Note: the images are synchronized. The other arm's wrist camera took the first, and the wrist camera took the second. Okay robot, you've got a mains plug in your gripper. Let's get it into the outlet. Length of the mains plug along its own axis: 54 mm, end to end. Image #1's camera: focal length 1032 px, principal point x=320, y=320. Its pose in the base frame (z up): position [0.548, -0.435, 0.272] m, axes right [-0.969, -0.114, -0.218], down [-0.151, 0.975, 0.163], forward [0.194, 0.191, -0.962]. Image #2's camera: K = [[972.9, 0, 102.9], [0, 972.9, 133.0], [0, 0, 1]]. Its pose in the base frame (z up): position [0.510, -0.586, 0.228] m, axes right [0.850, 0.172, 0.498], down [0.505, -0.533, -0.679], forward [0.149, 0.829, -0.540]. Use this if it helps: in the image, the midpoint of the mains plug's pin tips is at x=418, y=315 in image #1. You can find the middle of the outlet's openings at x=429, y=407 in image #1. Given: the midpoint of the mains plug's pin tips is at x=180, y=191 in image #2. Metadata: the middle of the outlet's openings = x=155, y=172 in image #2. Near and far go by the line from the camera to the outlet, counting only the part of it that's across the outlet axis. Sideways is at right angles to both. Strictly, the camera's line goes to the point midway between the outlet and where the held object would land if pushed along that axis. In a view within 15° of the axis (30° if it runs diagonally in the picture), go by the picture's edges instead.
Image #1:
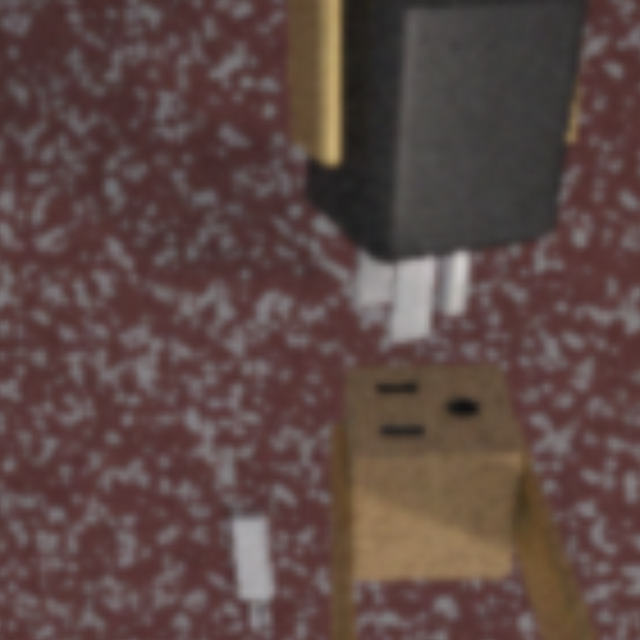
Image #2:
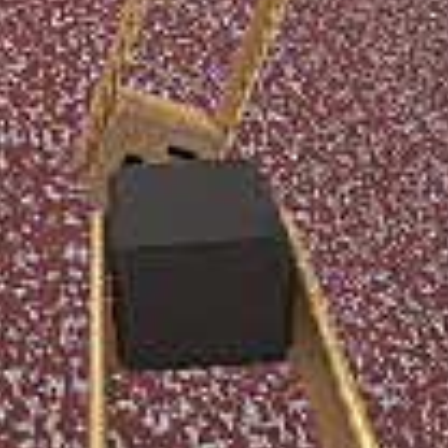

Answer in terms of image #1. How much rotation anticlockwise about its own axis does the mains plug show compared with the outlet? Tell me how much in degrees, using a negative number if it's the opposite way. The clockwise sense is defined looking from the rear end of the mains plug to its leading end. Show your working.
Across its leading end, its midline runs from x=373, y=323 to x=462, y=308
Matched to the outlet, that would run from x=368, y=314 to x=469, y=316
So it's rolled about 22° anticlockwise
Answer: 22
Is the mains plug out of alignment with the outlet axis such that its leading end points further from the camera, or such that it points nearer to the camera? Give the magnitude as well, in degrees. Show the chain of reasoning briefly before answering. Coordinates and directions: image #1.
If it were straight, the mains plug would be seen about 59° from end-on
It's seen about 63° from end-on
Its rear end leans 63 - 59 = 4° further from the camera, so its leading end points nearer to the camera
Answer: 4° nearer
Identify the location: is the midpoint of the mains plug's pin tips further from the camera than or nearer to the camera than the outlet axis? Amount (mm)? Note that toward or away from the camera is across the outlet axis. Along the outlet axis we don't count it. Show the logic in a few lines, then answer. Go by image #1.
Image #1: leading end at x=418, y=315, outlet at x=429, y=407
Image #2: leading end at x=180, y=191, outlet at x=155, y=172
Let g be the gap along the axis, d the offset away from image #1's camera, and s the offset to the right in image #1
s ≈ -2.2 mm
In image #1 it looks 14.8 mm out along the axis: 0.81 g + 0.59 d = 14.8
In image #2 it looks 3.7 mm across the axis (right is positive): -0.7 d - 0.72 s = 3.7
Solving: g = 20.5 mm, d = -3.0 mm
Answer: 3.0 mm nearer
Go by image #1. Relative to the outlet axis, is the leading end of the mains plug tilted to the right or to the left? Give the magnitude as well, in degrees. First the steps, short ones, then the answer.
Leading end at x=418, y=315
30 mm back along its center line: x=433, y=137
If it were straight, that would be at x=423, y=141
The difference has a component of 9.7 px to the right
At about 6.8 px/mm, that's 9.7 / 6.8 = 1.4 mm
Its rear end leans asin(1.4 / 30) = 3° that way, so its leading end points to the left
Answer: 3° left
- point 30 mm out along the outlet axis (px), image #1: x=434, y=255
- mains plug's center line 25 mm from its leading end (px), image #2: x=189, y=237
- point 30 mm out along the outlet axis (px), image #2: x=171, y=214
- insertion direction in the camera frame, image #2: [-0.07, -0.27, 0.96]
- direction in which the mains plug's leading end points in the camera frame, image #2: [0.00, -0.31, 0.95]
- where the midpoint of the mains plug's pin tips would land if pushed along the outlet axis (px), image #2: x=168, y=164
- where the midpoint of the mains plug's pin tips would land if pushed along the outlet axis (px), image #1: x=415, y=417
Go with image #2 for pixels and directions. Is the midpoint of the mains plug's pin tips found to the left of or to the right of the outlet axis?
right
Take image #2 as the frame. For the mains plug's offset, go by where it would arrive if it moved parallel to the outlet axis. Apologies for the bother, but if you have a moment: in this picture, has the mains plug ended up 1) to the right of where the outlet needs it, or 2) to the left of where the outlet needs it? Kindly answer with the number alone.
1
